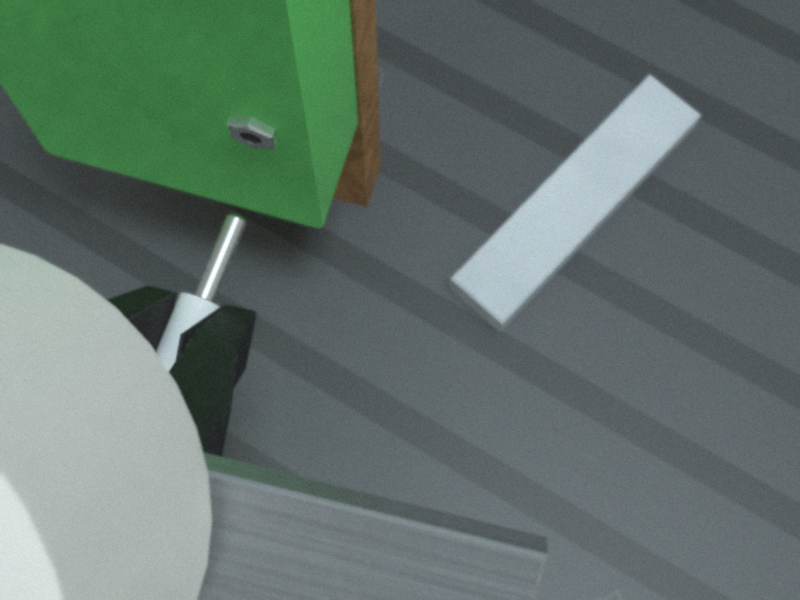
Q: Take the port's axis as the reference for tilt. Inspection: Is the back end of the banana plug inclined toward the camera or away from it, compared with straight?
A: The back end is inclined 5° away from the camera.
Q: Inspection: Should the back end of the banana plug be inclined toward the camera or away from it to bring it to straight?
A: The back end should be inclined 5° toward the camera.
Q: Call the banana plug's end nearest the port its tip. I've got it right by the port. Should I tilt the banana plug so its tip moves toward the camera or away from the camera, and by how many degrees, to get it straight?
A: Tip away from the camera, 5°
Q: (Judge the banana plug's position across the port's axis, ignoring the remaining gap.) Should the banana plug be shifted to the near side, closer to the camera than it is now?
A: Yes
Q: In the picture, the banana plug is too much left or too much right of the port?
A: Too much right
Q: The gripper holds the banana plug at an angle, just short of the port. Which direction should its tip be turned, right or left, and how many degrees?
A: Left, 3 degrees
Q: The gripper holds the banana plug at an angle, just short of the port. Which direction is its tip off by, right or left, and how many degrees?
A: Right, 3 degrees
